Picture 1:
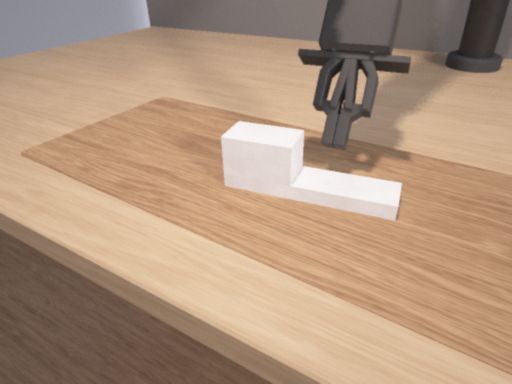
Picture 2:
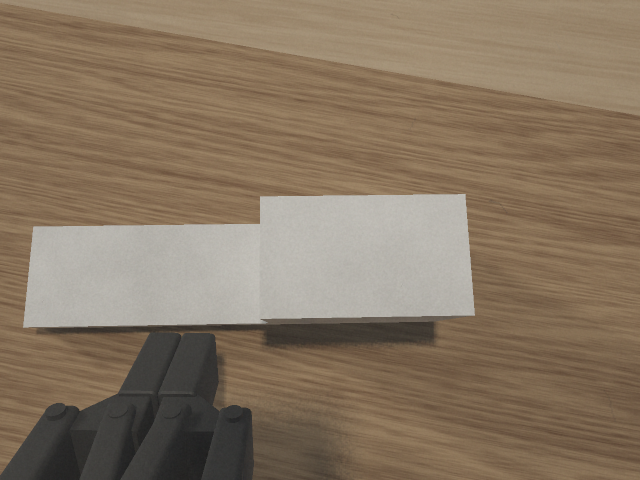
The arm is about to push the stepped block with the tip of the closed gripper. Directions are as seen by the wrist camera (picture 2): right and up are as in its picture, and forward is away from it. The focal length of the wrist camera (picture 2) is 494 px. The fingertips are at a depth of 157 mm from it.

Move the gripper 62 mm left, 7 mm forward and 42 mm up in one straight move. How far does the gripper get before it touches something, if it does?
All the way

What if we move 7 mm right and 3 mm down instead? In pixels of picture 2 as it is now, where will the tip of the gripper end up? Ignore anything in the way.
(206, 368)

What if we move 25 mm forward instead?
(203, 342)
